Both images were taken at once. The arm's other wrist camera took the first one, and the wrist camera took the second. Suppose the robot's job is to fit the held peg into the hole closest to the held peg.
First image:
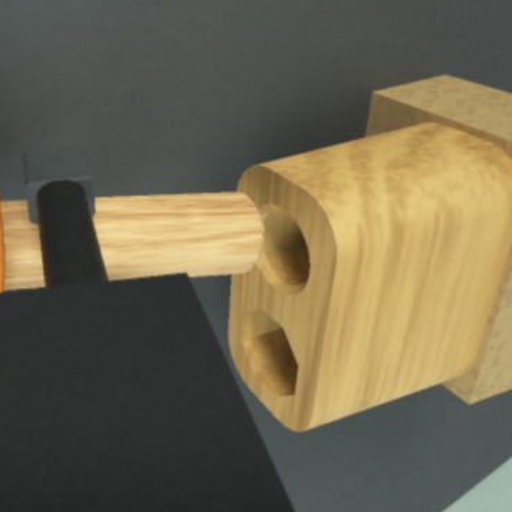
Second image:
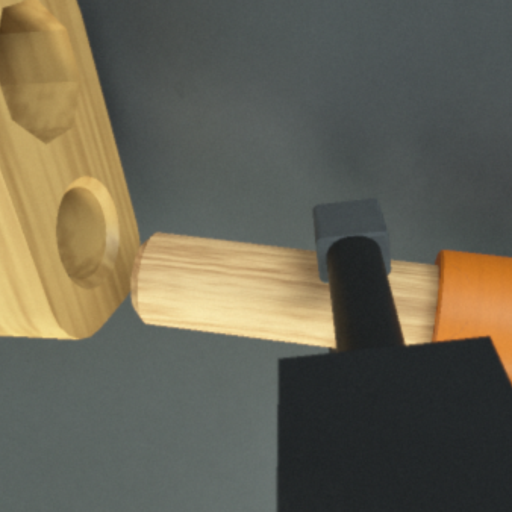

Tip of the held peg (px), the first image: (246, 232)
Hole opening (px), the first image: (278, 249)
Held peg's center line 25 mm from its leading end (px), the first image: (137, 238)
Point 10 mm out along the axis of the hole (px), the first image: (239, 260)
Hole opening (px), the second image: (90, 233)
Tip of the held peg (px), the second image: (143, 276)
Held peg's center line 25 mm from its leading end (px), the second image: (271, 292)
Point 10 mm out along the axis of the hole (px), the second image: (137, 233)
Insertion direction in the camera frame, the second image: [-0.97, -0.03, 0.25]
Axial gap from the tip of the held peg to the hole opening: 10 mm
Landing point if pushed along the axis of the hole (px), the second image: (97, 275)
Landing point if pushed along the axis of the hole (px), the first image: (287, 221)
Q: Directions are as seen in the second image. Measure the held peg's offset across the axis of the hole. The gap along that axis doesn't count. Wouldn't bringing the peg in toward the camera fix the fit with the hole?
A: Yes
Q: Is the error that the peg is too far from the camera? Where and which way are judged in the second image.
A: Yes
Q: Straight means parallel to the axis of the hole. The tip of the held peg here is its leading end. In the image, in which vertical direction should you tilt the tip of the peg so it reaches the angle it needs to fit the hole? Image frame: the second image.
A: Down
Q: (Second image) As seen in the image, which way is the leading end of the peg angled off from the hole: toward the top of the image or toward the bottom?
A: top
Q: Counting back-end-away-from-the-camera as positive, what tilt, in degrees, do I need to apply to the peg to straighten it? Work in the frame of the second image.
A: -10 degrees
